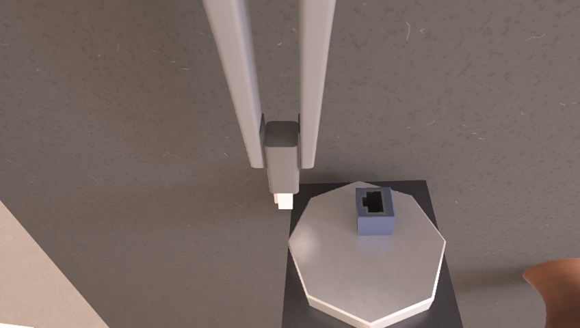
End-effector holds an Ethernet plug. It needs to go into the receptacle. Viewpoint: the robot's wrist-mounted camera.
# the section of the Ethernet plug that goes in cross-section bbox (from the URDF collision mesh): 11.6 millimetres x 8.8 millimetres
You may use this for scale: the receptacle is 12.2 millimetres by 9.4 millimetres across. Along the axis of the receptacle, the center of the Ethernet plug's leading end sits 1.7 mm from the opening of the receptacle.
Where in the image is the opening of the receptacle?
(374, 201)
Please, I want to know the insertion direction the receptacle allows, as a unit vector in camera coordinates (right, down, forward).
[0.15, 0.65, 0.74]
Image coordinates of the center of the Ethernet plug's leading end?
(286, 199)
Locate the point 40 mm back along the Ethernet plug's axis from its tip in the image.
(282, 144)
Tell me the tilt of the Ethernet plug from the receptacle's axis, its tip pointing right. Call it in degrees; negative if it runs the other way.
-7
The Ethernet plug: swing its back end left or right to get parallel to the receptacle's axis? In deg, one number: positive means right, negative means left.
-7
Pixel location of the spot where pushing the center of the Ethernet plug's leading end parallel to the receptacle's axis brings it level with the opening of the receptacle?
(286, 201)
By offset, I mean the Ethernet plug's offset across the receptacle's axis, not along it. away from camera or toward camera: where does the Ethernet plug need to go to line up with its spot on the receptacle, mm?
toward camera, 4.8 mm
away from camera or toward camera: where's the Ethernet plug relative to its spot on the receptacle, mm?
away from camera, 4.8 mm
